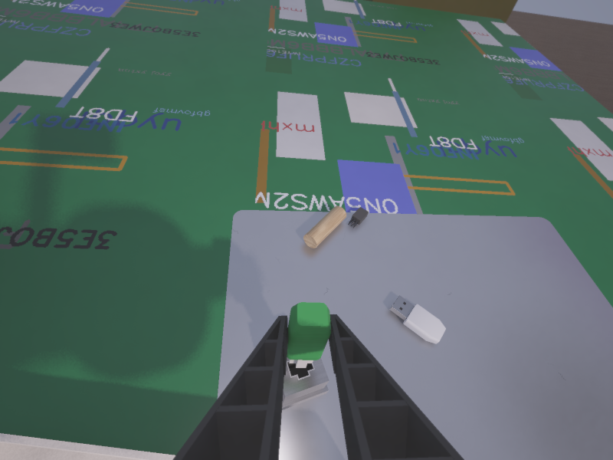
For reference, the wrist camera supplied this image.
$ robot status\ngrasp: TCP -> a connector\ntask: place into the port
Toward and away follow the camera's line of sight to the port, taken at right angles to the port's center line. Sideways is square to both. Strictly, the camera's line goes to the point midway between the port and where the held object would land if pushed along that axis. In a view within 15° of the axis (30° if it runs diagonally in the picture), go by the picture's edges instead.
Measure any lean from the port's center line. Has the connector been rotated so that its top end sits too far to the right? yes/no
no

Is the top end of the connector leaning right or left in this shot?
Left.

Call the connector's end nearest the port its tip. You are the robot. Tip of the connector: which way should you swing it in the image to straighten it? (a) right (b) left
b

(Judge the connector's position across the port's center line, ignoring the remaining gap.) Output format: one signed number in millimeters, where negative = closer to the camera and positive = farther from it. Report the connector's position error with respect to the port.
2.0

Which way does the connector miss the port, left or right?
left

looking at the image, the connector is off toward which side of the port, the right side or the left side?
the left side

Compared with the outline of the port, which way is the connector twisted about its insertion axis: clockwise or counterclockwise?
It's twisted clockwise.

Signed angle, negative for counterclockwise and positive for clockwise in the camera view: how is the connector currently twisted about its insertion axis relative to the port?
18°

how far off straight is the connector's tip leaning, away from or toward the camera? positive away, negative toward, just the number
-2°
